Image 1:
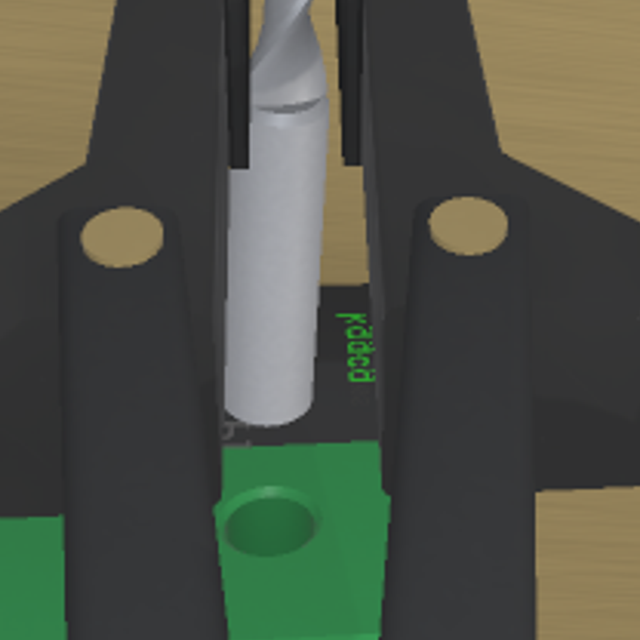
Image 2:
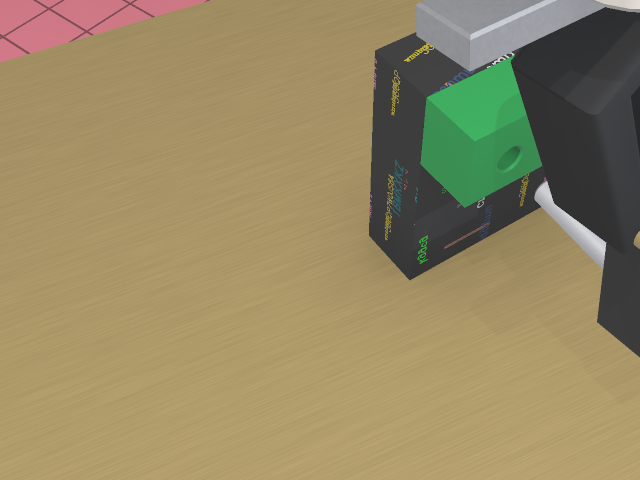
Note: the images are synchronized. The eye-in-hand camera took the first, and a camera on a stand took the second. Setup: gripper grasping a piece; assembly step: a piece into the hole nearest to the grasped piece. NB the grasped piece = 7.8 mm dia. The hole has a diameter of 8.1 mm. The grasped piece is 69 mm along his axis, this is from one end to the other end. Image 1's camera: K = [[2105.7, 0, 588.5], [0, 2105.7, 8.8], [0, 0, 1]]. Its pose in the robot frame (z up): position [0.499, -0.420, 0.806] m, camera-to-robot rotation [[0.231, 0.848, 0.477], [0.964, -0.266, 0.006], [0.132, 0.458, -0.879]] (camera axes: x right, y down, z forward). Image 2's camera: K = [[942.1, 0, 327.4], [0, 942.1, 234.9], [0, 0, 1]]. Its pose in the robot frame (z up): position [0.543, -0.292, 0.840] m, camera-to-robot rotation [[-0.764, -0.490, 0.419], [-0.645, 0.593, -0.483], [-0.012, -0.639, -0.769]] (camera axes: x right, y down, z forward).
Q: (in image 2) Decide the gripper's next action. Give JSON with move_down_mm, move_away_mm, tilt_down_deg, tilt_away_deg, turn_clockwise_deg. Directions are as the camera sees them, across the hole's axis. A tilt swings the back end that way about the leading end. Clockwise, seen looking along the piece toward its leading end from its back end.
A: {"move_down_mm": 0.4, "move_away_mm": 0.6, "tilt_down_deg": -3, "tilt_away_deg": 2, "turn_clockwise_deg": 0}
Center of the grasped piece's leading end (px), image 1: (266, 404)
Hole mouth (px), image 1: (269, 520)
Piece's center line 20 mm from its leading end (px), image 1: (276, 209)
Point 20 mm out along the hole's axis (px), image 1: (264, 339)
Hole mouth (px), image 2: (510, 159)
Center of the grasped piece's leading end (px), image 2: (544, 188)
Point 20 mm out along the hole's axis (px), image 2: (560, 205)
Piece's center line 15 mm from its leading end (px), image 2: (581, 226)
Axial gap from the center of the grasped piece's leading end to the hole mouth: 13.6 mm
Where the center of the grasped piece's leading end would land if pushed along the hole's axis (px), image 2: (510, 157)
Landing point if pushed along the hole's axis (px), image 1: (270, 526)
